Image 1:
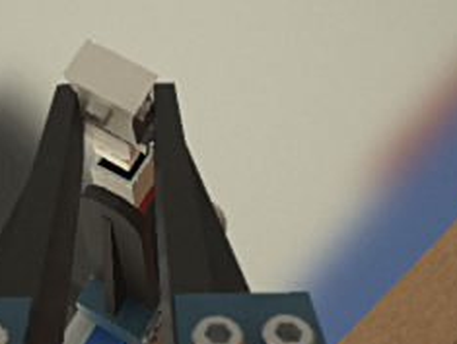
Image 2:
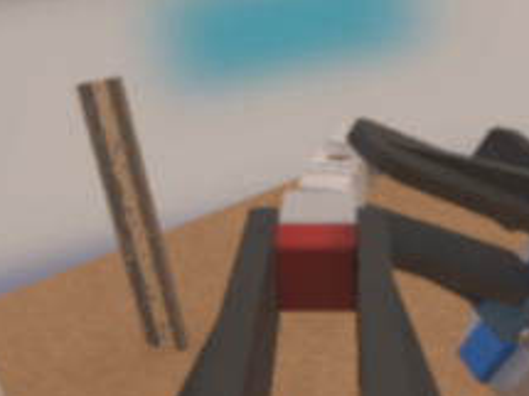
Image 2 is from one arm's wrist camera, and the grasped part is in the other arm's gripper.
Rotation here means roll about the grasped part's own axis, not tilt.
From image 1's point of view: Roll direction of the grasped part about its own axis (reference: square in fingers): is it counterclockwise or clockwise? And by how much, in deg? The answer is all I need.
clockwise, 31°
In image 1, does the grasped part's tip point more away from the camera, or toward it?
away
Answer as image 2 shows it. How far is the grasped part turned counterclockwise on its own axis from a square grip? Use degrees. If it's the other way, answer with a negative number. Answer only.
31
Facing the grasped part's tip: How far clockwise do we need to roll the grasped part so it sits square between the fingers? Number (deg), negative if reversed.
31
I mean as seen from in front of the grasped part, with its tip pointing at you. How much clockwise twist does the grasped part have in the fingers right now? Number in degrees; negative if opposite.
-31
